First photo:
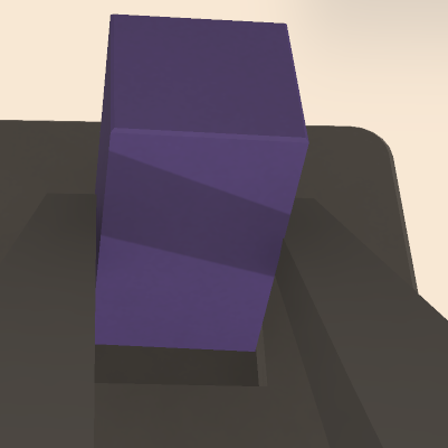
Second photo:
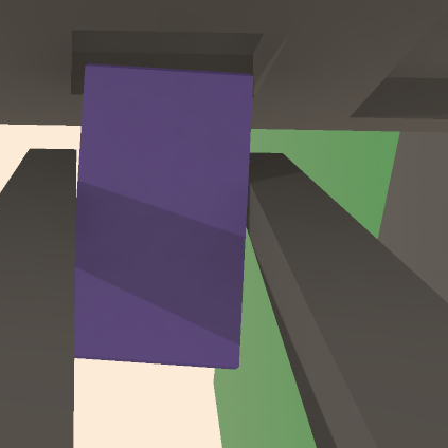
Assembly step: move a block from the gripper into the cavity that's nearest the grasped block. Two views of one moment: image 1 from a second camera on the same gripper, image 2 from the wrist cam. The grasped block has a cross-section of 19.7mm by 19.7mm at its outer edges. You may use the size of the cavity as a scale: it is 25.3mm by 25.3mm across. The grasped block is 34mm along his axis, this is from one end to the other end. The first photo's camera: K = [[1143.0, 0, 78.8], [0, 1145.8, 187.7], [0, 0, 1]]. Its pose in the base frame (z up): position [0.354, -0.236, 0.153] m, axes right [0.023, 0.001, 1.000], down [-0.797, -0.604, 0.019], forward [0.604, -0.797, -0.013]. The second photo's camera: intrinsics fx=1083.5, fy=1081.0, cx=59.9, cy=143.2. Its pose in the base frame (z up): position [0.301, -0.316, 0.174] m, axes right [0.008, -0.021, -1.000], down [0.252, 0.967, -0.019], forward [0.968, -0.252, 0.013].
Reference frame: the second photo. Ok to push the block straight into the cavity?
Not yet. Swing the block's back end 3 degrees to the right and 8 degrees toward the viewer, pivoting on its tip. Then guide it straight in.
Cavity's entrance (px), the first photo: (160, 294)
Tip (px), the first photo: (169, 286)
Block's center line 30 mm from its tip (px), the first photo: (199, 103)
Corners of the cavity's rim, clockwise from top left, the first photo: (64, 212), (253, 216), (267, 386), (57, 382)
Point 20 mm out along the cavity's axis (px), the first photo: (170, 201)
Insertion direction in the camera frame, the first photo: [0.00, 0.60, 0.80]
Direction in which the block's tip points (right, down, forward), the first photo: [-0.05, 0.71, 0.70]
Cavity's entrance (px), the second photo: (170, 66)
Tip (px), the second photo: (162, 81)
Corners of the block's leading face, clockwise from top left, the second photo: (85, 62), (253, 73), (229, 98), (84, 88)
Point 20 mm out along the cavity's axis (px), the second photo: (171, 222)
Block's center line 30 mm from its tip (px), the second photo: (148, 321)
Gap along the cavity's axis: 2.0 mm
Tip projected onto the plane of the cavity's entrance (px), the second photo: (162, 66)
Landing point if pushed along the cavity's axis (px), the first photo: (168, 295)
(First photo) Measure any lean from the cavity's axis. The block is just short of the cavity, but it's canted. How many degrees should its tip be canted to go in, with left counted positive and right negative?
-2°
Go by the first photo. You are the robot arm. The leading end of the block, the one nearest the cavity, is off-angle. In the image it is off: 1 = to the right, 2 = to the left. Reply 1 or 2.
2
